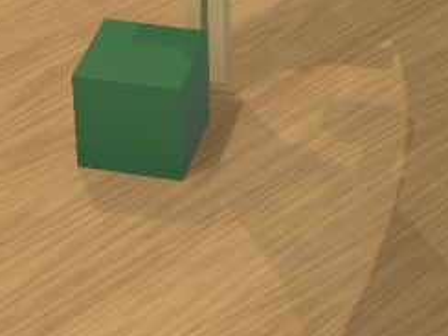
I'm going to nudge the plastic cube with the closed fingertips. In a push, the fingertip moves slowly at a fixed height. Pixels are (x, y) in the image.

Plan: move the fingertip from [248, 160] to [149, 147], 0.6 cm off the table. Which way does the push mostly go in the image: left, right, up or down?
left

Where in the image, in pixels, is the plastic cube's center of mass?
[143, 98]

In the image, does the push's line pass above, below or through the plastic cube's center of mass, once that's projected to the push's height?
Below it

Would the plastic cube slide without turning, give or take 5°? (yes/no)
no
